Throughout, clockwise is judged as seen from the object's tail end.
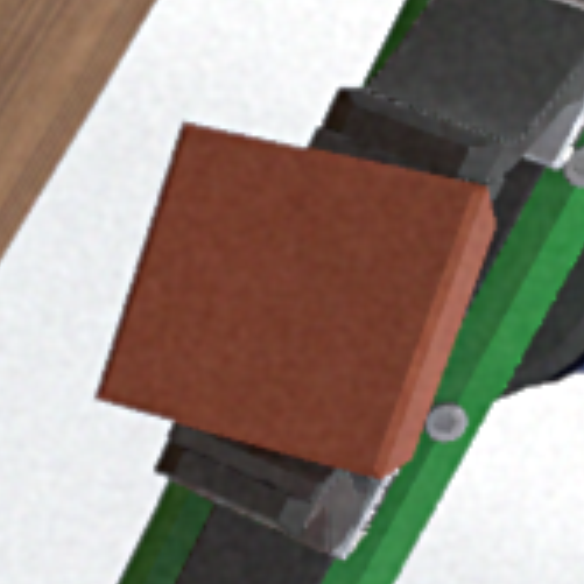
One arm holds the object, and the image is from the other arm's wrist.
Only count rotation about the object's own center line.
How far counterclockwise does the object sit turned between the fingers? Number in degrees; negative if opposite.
-9
